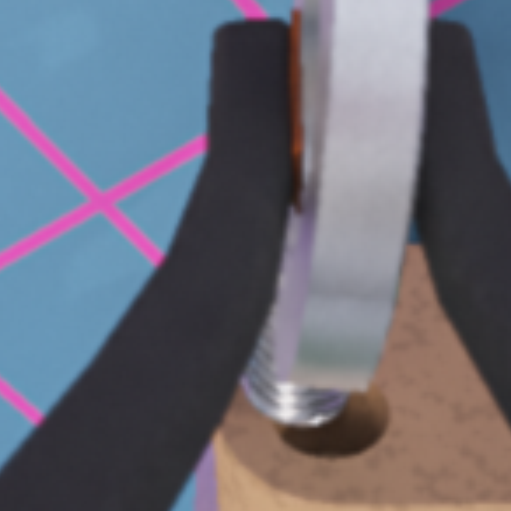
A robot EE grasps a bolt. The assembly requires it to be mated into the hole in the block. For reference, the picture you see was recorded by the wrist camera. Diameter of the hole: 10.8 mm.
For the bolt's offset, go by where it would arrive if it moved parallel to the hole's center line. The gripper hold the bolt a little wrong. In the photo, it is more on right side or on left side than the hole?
Left side
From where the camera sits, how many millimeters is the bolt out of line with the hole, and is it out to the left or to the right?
3.1 mm, to the left
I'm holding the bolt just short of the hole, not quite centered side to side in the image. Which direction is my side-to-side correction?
Rightward.
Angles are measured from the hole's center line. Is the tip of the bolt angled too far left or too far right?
Too far left
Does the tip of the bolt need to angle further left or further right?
Further right
